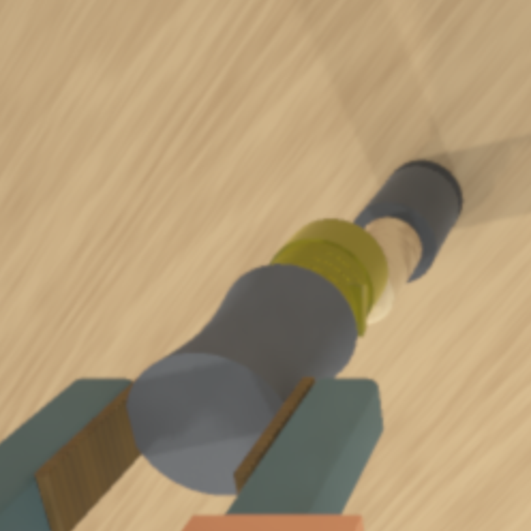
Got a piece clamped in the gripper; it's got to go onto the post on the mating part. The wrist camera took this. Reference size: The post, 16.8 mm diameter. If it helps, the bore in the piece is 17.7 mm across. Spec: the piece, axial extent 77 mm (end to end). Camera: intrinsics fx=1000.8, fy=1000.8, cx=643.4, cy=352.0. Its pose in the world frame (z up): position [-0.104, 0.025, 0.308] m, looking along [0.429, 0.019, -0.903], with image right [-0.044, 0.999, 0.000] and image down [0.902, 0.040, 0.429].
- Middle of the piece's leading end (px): (337, 266)
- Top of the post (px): (357, 296)
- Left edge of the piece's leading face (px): (286, 266)
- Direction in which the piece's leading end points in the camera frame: [0.01, -0.43, 0.90]
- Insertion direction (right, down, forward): [0.00, -0.43, 0.90]
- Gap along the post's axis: 0.8 mm
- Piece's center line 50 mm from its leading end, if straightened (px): (266, 357)
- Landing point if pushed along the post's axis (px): (338, 265)
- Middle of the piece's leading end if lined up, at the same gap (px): (356, 297)
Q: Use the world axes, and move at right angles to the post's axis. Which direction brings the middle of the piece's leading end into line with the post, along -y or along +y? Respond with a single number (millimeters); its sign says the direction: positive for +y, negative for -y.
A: 3.8
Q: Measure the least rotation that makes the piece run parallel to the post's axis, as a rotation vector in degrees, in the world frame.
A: [0, 0, 0]
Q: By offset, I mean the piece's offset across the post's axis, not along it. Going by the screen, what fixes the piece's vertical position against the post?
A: Bring it lower
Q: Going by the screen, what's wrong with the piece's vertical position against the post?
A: It's high
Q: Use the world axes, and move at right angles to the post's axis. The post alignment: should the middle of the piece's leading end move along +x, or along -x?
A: +x
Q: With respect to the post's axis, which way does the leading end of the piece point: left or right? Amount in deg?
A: 0°
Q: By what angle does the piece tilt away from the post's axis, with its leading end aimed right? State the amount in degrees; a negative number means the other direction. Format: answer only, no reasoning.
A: 0
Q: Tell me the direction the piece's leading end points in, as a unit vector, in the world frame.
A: [0.00, 0.01, -1.00]
